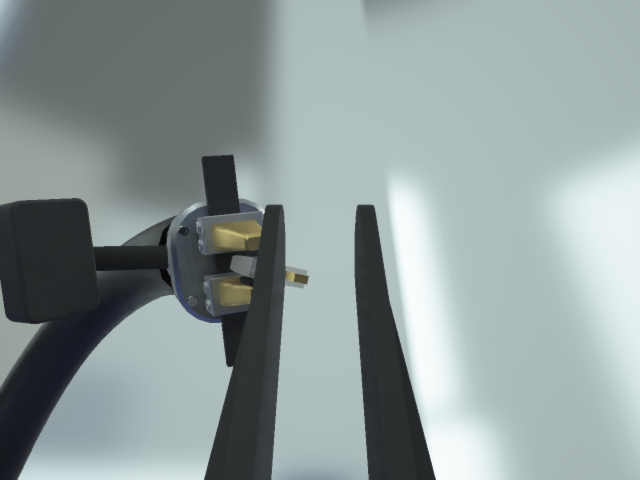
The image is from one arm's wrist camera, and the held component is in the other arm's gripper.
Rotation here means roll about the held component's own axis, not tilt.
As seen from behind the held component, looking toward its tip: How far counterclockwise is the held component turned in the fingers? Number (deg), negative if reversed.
19.6
